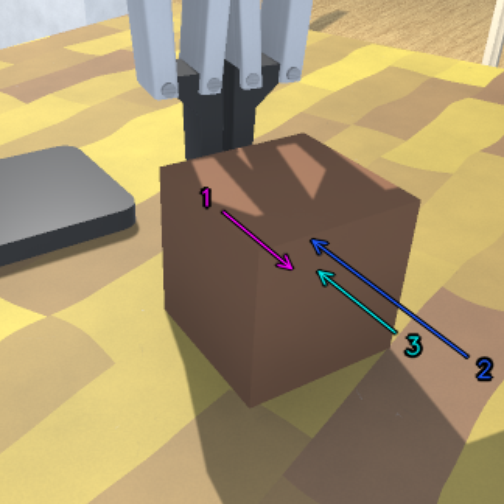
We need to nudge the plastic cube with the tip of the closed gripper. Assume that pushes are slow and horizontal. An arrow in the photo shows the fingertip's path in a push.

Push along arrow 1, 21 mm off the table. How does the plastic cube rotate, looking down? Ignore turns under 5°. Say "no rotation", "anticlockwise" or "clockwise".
clockwise
